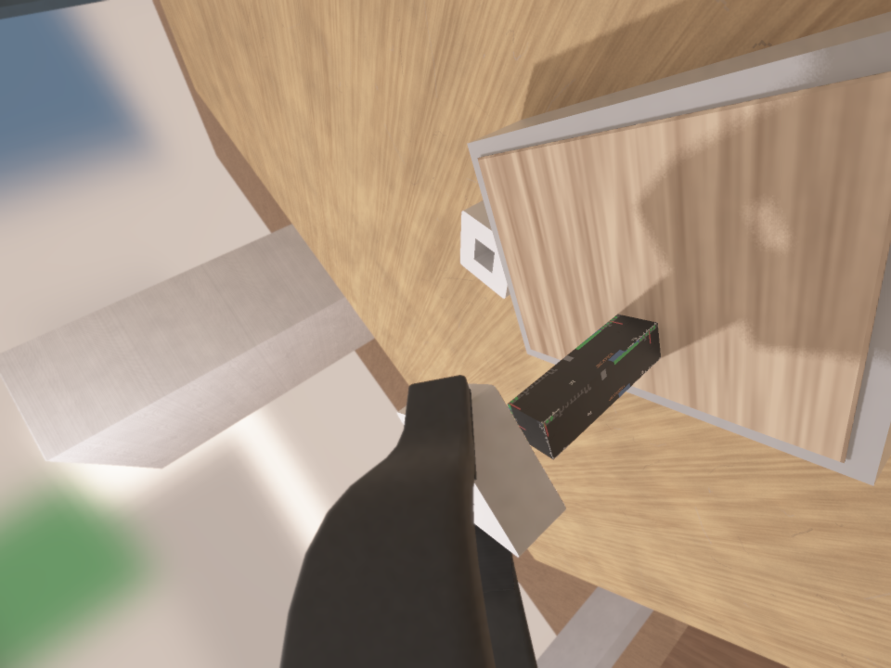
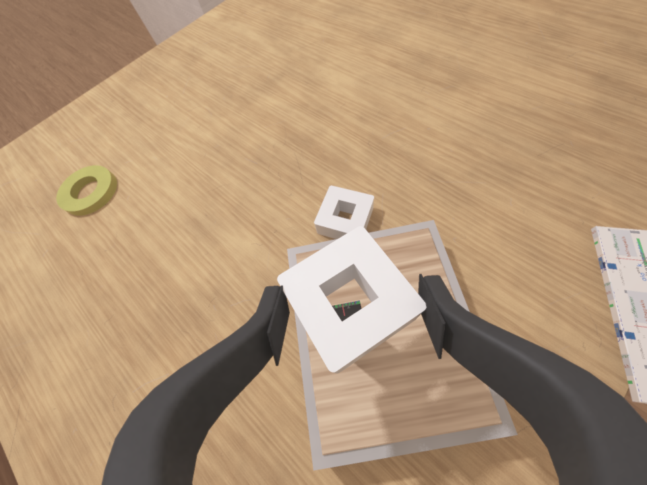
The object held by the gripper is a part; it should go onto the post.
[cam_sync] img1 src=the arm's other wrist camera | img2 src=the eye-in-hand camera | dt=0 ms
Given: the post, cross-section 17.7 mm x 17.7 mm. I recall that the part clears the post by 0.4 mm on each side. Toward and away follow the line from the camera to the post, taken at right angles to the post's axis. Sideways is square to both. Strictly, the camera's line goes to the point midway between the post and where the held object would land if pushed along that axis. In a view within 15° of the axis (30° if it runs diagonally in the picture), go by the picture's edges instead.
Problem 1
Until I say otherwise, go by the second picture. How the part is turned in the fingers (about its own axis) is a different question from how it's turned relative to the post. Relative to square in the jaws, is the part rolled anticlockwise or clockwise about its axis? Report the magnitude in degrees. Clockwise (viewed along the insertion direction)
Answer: 30 degrees anticlockwise

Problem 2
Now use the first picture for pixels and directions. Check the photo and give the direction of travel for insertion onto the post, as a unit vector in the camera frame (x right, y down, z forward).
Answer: [0.77, -0.51, 0.38]

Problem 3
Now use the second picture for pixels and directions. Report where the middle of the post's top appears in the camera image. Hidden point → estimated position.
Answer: [346, 320]

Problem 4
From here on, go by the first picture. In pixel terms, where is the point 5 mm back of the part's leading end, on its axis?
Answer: [484, 446]

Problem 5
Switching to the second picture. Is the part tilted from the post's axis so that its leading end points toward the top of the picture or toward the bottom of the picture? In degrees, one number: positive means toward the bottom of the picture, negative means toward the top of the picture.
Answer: 1

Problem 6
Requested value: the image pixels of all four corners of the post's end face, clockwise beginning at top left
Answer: [327, 306], [359, 300], [367, 334], [333, 340]

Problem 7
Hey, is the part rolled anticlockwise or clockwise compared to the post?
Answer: Anticlockwise

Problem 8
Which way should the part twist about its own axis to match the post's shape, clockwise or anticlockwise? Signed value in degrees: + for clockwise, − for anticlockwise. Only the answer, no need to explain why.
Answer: 22

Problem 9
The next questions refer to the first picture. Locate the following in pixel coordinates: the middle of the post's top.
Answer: [529, 431]

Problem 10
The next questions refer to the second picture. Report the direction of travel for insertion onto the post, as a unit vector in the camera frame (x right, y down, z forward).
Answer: [0.11, 0.43, 0.90]

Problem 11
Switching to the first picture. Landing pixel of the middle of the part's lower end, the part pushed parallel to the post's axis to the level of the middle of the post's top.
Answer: [517, 419]

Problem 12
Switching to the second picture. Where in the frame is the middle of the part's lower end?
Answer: [349, 303]

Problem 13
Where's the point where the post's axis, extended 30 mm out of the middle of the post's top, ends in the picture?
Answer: [344, 307]

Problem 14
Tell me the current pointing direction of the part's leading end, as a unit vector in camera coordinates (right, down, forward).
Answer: [0.11, 0.44, 0.89]

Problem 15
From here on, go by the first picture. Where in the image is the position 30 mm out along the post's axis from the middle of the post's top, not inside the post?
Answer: [467, 486]

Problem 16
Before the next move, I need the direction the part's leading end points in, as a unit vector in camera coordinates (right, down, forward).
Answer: [0.78, -0.51, 0.37]

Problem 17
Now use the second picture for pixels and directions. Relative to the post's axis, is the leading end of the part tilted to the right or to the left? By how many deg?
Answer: 0 degrees

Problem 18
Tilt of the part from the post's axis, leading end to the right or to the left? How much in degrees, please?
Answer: 0 degrees

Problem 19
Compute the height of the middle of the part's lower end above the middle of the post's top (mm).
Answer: 11.3

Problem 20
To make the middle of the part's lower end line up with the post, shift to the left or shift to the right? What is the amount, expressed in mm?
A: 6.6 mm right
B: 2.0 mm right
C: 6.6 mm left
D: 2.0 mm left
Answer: D

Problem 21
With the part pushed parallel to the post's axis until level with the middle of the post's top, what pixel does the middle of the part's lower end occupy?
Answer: [350, 308]

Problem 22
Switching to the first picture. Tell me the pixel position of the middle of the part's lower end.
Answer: [494, 437]

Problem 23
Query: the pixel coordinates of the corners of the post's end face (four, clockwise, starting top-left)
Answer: [507, 403], [542, 423], [553, 460], [518, 437]

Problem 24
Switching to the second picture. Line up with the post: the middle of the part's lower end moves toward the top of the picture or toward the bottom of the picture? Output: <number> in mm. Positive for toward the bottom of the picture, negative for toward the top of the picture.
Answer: 6.0

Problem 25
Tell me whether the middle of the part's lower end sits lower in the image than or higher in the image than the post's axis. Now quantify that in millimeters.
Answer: 6.0 mm higher
